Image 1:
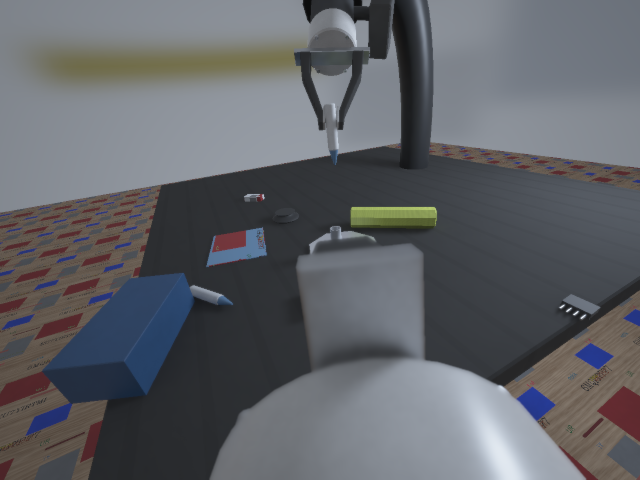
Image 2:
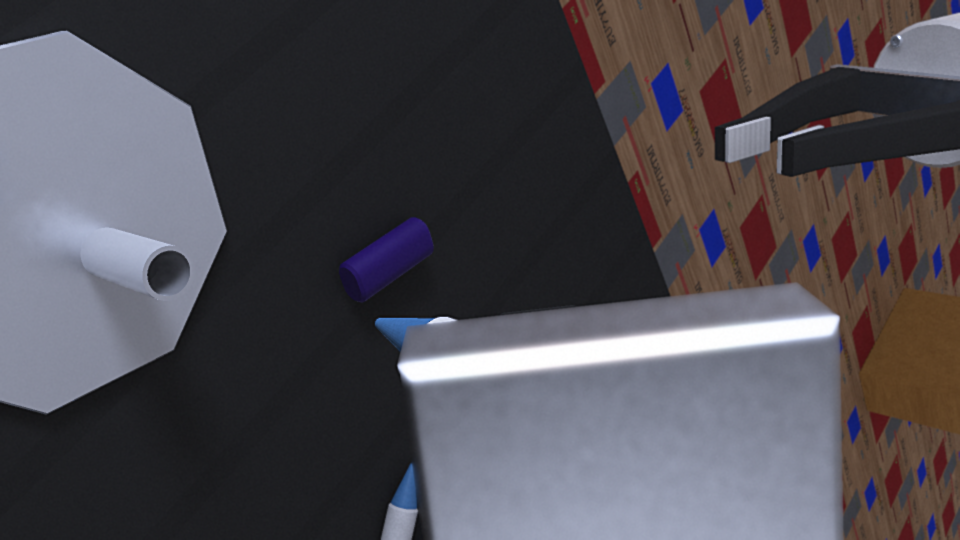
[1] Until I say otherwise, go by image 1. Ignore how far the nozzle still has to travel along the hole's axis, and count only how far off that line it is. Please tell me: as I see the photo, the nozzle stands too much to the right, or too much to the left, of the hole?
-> Too much to the right
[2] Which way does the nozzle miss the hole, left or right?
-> right
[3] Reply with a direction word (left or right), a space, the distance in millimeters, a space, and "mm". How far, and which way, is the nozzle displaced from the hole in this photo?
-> right 3.4 mm
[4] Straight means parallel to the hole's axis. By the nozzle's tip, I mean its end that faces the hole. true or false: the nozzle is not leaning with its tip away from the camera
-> true
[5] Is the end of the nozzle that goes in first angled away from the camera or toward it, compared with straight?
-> toward
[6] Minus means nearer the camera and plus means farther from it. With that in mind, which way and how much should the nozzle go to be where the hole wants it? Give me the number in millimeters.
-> +0.8 mm
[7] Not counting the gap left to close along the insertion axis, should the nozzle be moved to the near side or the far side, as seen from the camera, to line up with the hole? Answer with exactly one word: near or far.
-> far
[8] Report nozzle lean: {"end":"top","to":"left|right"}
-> {"end":"top","to":"left"}
